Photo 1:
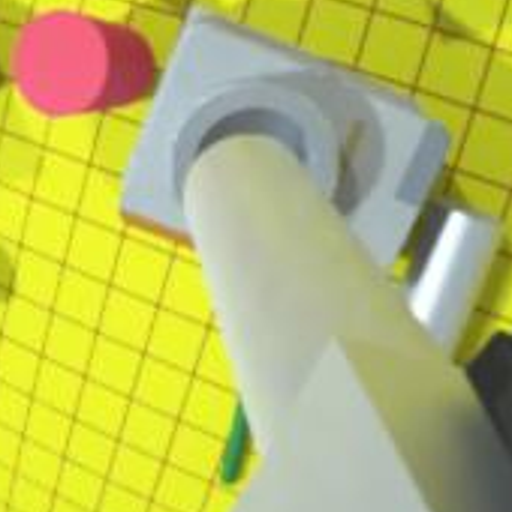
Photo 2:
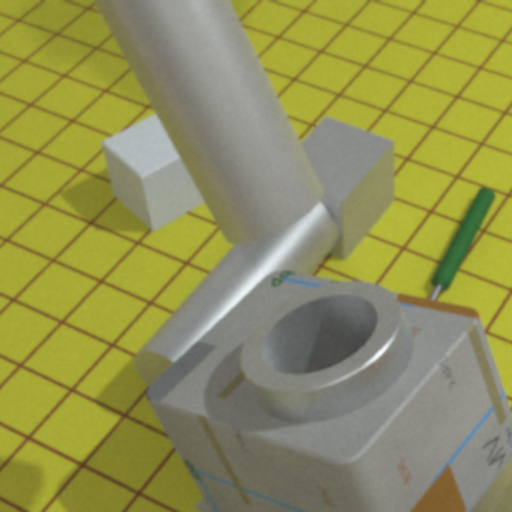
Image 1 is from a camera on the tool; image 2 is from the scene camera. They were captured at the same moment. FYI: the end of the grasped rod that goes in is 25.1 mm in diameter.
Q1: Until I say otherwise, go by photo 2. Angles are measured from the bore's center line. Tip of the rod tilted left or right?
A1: Right
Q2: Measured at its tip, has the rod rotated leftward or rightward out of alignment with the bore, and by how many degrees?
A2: Rightward, 4.0°
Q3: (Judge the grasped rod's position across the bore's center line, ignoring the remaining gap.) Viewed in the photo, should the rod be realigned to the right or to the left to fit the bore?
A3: Left
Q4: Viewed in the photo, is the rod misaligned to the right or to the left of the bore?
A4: Right
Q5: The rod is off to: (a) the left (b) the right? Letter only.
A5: b
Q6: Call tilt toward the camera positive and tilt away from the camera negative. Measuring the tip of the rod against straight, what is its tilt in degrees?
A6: +8.8°
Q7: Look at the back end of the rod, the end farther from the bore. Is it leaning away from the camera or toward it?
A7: Away
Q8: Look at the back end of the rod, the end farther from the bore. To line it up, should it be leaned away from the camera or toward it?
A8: Toward it
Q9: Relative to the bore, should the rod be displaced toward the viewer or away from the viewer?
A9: Away from the viewer
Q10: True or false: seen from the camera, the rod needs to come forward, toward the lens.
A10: False
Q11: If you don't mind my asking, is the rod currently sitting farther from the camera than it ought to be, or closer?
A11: closer
